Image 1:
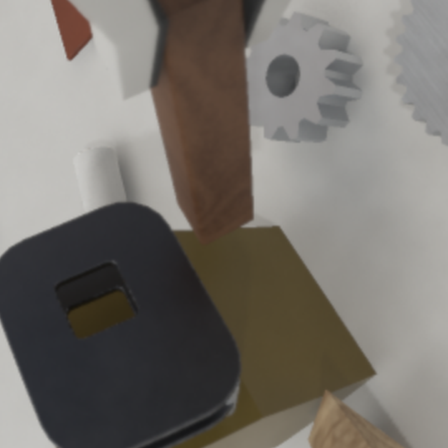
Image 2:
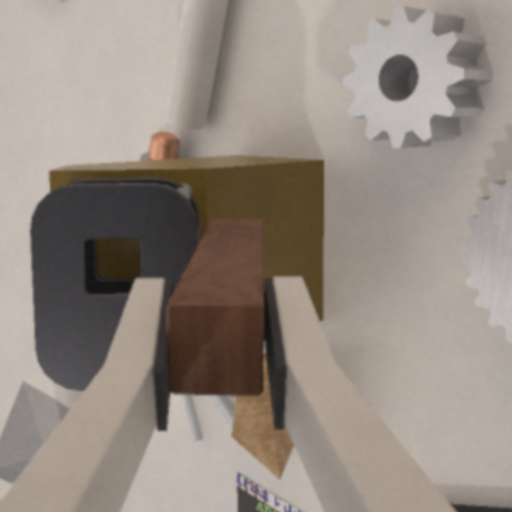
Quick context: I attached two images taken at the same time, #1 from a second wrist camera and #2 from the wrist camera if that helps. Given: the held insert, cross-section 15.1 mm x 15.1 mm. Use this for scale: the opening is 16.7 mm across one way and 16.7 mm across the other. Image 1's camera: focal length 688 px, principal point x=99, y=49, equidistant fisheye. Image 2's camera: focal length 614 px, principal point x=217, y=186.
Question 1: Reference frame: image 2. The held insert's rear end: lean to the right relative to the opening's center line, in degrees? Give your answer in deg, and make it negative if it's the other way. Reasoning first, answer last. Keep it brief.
Tip at x=237, y=245
50 mm back along its center line: x=226, y=294
If it were straight, that would be at x=245, y=294
The difference has a component of 18.6 px to the left
At about 4.91 px/mm, that's 18.6 / 4.91 = 3.8 mm
Its rear end leans asin(3.8 / 50) = 4° that way, so its tip points to the right
So: -4
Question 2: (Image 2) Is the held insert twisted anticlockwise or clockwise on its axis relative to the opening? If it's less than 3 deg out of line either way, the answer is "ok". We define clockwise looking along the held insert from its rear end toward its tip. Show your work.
Across its tip, its midline runs from x=212, y=245 to x=262, y=245
Matched to the opening, that would run from x=212, y=245 to x=262, y=245
So it's rolled about 0°
So: ok
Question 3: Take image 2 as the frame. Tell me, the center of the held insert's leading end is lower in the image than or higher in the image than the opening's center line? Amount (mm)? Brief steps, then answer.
Tip at x=237, y=245, opening at x=112, y=266
Gap along the axis ≈ 4.0 mm
Pushed straight in, it lands at x=236, y=242
Its miss has a component of 24.3 px toward the top of the picture
Scale that way ≈ 3.37 px/mm
Offset = 24.3 / 3.37 = 7.2 mm
So: higher, 7.2 mm
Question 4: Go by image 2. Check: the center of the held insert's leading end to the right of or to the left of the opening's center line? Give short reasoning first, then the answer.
Tip at x=237, y=245, opening at x=112, y=266
Gap along the axis ≈ 4.0 mm
Pushed straight in, it lands at x=236, y=242
Its miss has a component of 124.2 px to the right
Scale that way ≈ 3.43 px/mm
Offset = 124.2 / 3.43 = 36.2 mm
So: right
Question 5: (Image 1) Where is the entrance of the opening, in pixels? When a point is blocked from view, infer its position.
x=95, y=299
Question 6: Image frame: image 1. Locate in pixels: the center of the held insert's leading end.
x=215, y=210
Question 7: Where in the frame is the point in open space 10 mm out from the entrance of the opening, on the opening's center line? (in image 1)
x=89, y=282
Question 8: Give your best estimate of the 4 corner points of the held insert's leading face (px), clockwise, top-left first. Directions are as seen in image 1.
x=178, y=202, x=226, y=177, x=253, y=218, x=203, y=245
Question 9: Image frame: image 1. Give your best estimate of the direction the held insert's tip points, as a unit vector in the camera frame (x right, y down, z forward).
[0.20, 0.65, 0.73]
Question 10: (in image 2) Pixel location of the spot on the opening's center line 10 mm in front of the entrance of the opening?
x=106, y=275
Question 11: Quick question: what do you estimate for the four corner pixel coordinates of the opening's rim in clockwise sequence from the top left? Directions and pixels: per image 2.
x=83, y=238, x=140, y=238, x=142, y=294, x=85, y=295
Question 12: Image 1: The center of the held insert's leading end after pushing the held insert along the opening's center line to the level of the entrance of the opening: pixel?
x=215, y=218
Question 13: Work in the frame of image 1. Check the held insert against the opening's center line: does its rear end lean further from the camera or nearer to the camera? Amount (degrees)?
nearer, 1 deg
